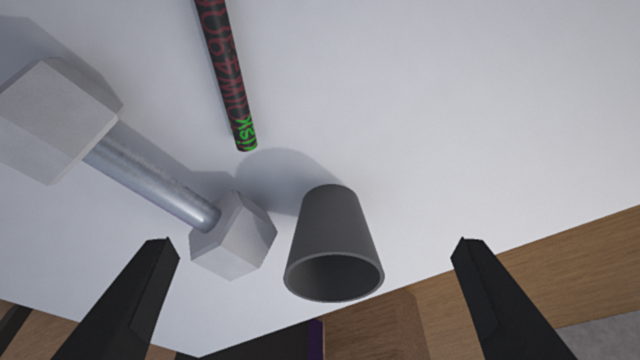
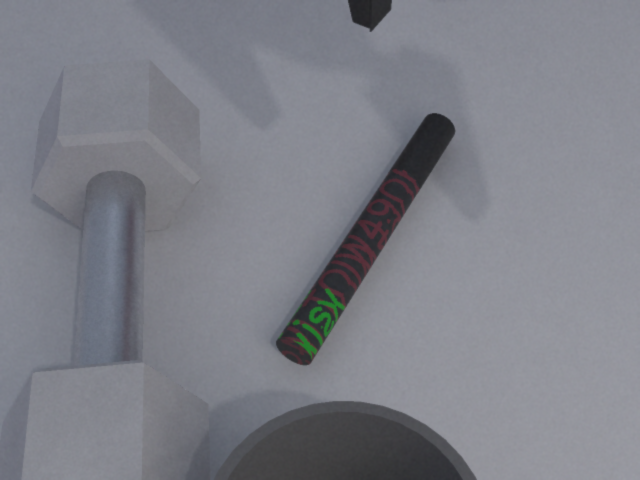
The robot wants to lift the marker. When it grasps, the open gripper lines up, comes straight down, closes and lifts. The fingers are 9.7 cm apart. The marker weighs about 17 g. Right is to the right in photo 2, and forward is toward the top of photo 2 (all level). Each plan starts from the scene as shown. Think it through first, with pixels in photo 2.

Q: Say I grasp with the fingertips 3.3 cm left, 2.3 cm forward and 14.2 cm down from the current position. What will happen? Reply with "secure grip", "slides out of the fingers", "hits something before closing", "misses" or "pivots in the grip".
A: Open fingertips: (289, 245) and (489, 341)
Their height above the table: -0.7 cm
Way in: a finger hits the table at (484, 344).
Answer: hits something before closing

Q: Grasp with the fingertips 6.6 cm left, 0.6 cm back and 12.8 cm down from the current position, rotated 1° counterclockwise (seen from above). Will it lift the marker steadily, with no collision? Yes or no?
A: Open fingertips: (205, 282) and (417, 386)
Their height above the table: 0.7 cm
Way in: clear.
The fingers overlap it by 0.9 cm from their tips.
Width at the pads: 1.5 cm
Once gripped, the pads press on it head-on.
Weight: about 17 g
Center of mass: (373, 228), 5.9 cm horizontally from the middle of where it's gripped
The pads can hold that.
Answer: Yes

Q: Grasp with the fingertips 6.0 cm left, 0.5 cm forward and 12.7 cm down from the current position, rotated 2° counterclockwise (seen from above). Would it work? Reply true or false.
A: Open fingertips: (221, 260) and (430, 358)
Their height above the table: 0.7 cm
Way in: clear.
The fingers overlap it by 0.9 cm from their tips.
Width at the pads: 1.5 cm
Once gripped, the pads press on it head-on.
Weight: about 17 g
Center of mass: (373, 228), 4.6 cm horizontally from the middle of where it's gripped
The pads can hold that.
Answer: true
